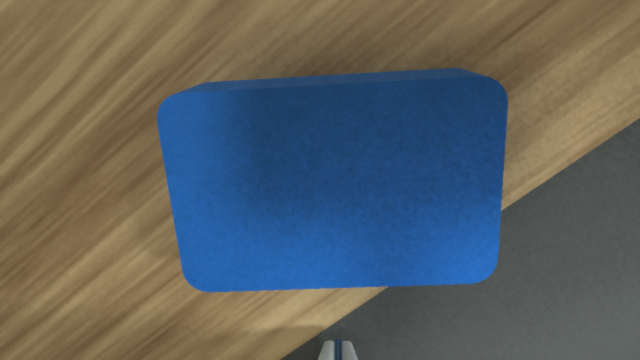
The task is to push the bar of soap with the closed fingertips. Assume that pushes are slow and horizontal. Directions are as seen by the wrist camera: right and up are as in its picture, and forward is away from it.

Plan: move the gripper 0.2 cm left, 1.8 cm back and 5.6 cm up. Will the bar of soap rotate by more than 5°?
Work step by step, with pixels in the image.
The push goes from (337, 357) to (332, 184).
In the image, it goes mostly up.
The center of mass is at (333, 178).
The push's line passes through the center of mass.
Pushing up, through the center of mass, slides it with almost no turn.
Answer: No.
